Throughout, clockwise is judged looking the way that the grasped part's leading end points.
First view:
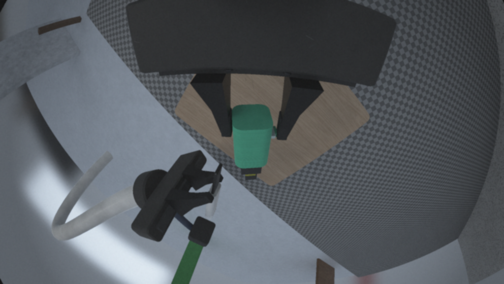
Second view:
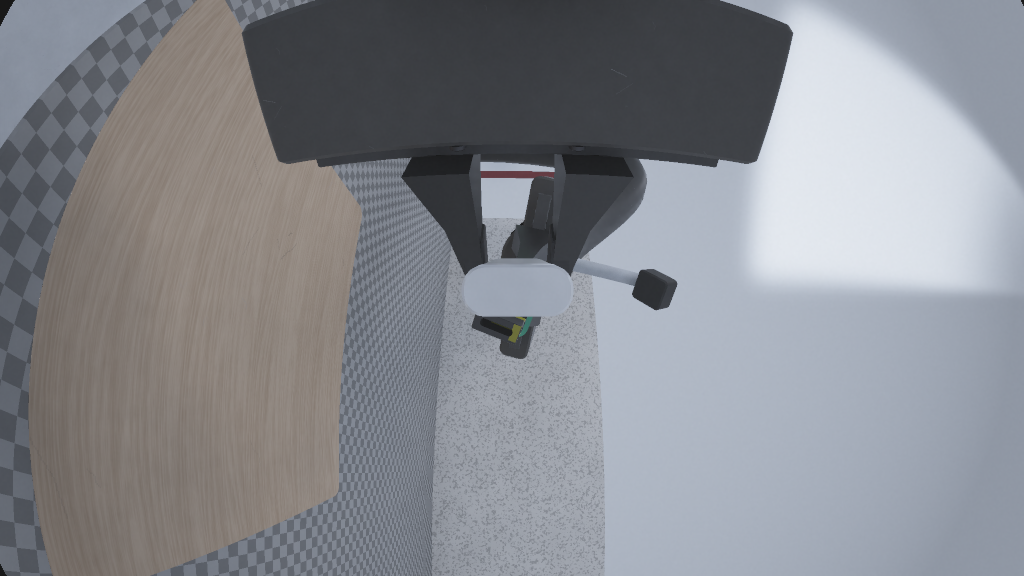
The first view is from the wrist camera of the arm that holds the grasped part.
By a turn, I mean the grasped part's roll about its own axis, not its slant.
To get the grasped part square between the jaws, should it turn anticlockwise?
No

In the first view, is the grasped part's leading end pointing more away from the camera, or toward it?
Away
